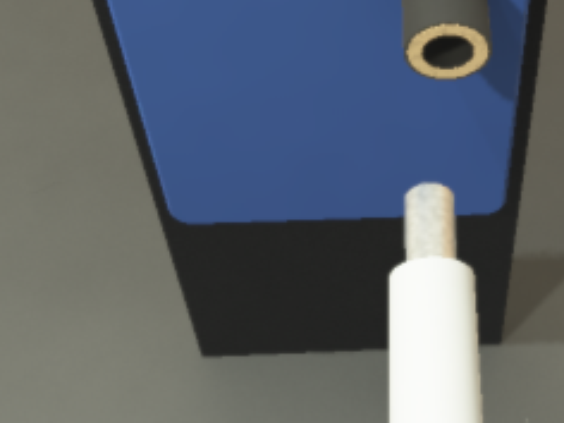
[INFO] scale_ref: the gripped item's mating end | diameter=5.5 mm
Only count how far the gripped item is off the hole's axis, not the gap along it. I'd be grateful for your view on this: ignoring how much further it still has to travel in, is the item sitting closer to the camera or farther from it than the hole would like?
farther

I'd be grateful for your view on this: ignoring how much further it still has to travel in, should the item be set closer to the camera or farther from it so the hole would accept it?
closer

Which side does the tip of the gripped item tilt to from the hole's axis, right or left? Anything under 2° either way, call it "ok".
ok
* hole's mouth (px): (448, 52)
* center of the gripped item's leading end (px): (429, 191)
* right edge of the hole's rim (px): (474, 50)
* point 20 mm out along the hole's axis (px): (457, 197)
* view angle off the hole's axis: 49°
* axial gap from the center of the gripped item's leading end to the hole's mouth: 13.5 mm
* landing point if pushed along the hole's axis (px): (425, 98)
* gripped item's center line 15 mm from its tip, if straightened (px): (434, 312)
